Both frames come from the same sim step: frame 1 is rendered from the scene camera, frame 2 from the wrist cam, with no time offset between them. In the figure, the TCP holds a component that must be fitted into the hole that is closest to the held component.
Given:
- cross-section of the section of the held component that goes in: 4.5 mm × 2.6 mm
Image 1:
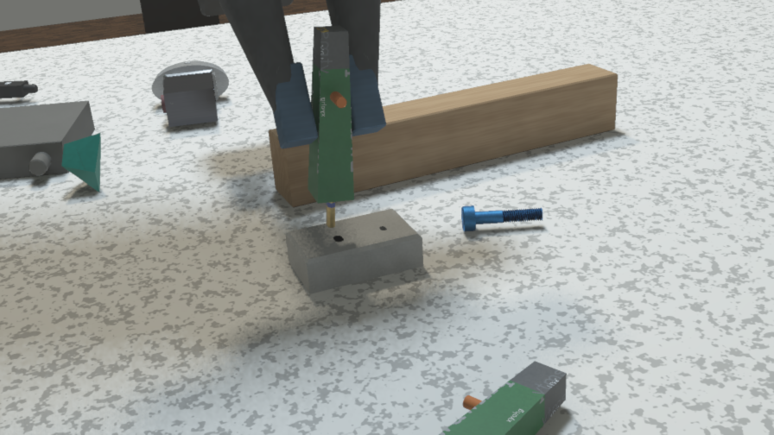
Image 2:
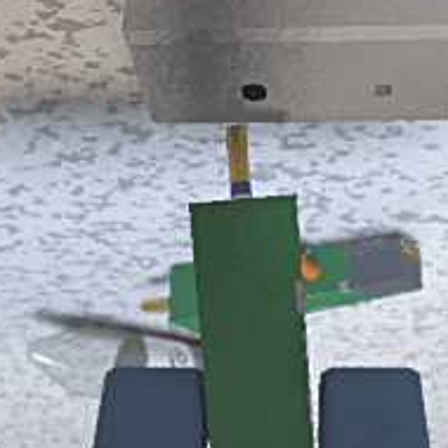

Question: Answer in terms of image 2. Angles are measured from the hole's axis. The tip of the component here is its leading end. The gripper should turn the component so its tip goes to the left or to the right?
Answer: So the tip goes to the right.
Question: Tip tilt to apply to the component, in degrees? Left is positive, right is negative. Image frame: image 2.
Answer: -6°
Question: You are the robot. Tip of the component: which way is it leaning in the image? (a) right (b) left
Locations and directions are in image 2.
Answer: b
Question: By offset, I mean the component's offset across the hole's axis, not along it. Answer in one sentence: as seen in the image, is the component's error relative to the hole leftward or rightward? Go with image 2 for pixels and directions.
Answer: Its error is leftward.
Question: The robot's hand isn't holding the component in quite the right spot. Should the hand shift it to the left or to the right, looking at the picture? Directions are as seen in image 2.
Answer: It should shift it to the right.
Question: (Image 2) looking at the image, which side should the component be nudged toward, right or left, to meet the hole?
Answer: right
